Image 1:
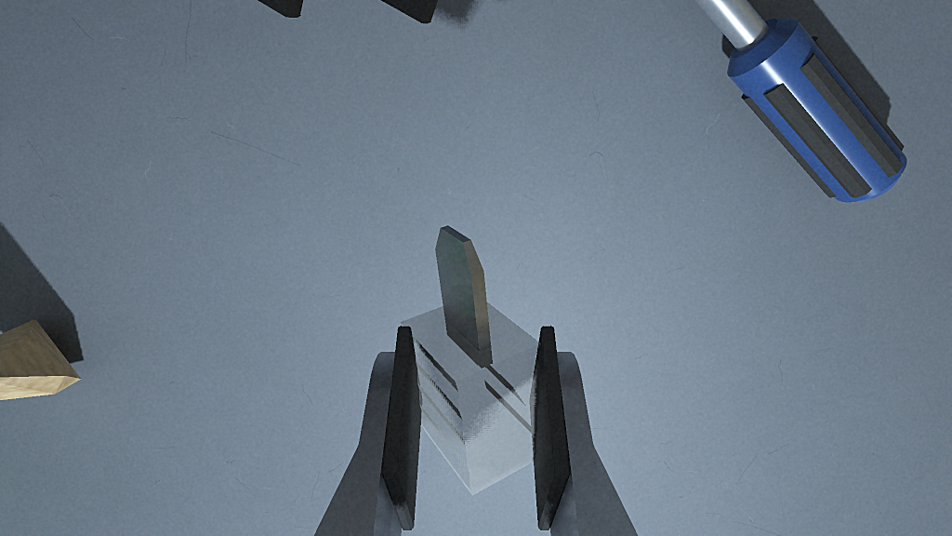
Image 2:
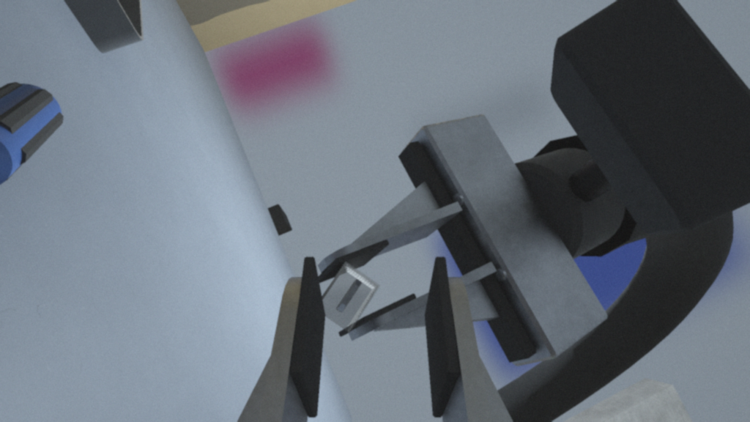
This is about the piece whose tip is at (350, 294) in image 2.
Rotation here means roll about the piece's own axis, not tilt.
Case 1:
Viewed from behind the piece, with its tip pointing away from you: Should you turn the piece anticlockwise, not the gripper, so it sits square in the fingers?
yes

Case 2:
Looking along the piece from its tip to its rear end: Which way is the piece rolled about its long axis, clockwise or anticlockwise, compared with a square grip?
anticlockwise

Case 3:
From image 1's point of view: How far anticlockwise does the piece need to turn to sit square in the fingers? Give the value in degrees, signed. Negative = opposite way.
-31

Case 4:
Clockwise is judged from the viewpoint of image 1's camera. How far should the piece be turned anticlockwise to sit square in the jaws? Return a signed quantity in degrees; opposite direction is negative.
-31
